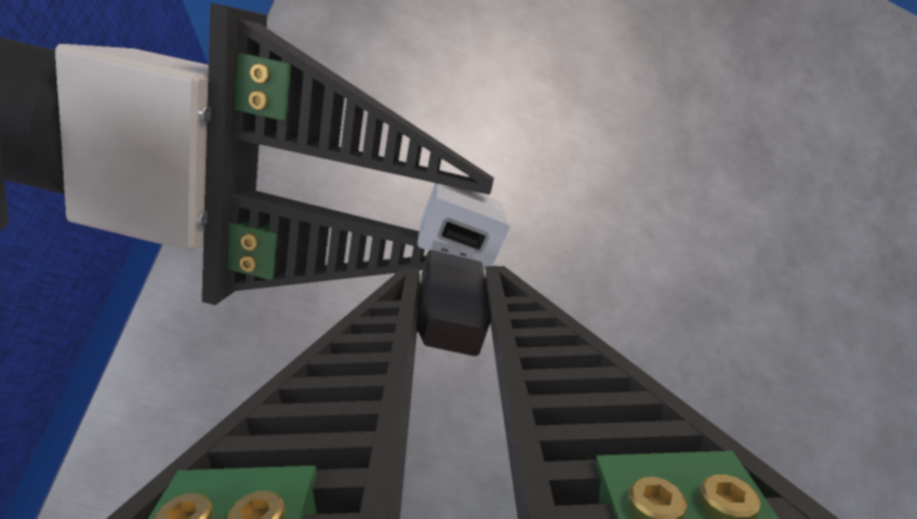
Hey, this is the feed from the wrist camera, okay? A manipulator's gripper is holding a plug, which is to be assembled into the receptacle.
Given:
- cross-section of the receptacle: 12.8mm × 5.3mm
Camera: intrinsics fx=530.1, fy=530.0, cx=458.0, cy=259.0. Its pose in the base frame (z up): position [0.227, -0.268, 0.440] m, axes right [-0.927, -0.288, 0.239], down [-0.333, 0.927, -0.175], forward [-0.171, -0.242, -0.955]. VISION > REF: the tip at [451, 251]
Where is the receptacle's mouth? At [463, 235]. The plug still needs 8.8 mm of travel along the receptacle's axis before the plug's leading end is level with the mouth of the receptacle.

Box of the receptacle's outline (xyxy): [440, 220, 486, 250]
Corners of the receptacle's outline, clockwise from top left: [446, 220], [486, 235], [479, 250], [440, 236]
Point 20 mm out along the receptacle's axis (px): [465, 262]
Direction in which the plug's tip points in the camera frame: [-0.03, -0.39, 0.92]
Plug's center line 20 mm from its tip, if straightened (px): [452, 281]
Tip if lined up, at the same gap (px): [464, 246]
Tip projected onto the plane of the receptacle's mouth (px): [451, 240]
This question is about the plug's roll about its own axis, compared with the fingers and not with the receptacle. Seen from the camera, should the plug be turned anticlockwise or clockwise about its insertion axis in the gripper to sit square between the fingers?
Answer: Anticlockwise
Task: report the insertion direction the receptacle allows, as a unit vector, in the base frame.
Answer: [-0.01, -0.58, -0.82]
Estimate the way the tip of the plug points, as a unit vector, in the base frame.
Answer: [0.00, -0.58, -0.82]
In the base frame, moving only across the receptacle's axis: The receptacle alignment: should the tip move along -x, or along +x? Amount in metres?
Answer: 0.003 m -x
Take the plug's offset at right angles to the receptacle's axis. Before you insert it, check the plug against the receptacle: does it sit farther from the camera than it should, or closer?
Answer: Farther
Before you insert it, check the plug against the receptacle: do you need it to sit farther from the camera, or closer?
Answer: Closer
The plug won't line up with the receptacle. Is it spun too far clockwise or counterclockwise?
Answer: It's spun 7° too far counterclockwise.
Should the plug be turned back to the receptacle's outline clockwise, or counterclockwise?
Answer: clockwise
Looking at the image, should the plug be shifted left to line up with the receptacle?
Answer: No
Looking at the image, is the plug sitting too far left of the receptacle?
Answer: Yes
